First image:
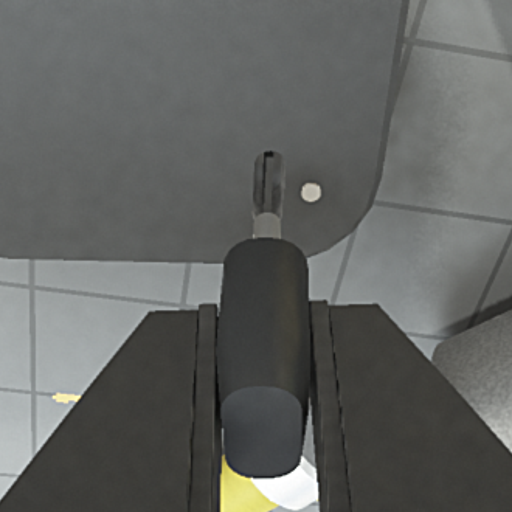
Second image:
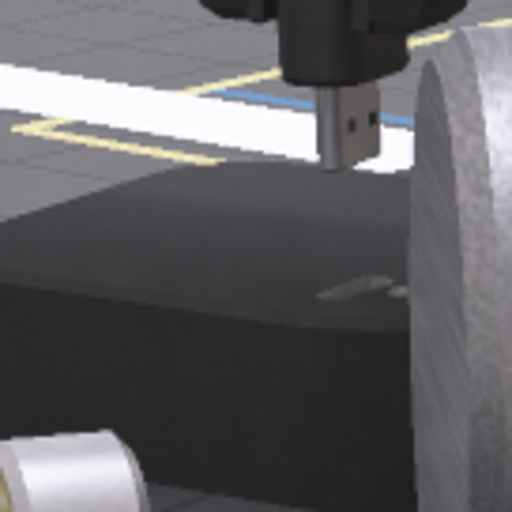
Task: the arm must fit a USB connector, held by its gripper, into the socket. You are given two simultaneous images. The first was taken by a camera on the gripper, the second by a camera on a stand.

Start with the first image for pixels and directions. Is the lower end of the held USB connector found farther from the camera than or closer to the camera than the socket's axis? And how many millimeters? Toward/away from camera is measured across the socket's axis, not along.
0.0 mm
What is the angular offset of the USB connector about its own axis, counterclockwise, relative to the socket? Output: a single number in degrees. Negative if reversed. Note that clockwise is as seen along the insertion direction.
4
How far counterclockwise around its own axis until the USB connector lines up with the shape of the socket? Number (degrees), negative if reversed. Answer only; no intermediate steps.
-4
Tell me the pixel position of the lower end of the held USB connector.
[267, 248]
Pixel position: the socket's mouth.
[268, 190]
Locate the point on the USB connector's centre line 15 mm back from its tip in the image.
[264, 353]
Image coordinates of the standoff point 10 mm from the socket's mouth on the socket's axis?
[271, 246]
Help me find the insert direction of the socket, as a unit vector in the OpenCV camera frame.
[-0.02, -0.72, 0.70]
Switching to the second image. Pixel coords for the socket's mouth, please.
[356, 288]
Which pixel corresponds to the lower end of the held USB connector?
[350, 162]
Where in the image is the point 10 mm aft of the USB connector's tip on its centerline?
[343, 37]
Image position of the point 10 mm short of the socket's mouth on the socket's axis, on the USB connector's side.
[354, 165]
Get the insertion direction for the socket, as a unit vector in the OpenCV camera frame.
[-0.02, 0.92, 0.39]
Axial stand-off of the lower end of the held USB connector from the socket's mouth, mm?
10.2 mm
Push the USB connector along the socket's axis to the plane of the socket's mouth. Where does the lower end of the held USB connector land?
[352, 287]
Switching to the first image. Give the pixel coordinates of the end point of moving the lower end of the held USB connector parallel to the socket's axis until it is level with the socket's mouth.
[265, 190]
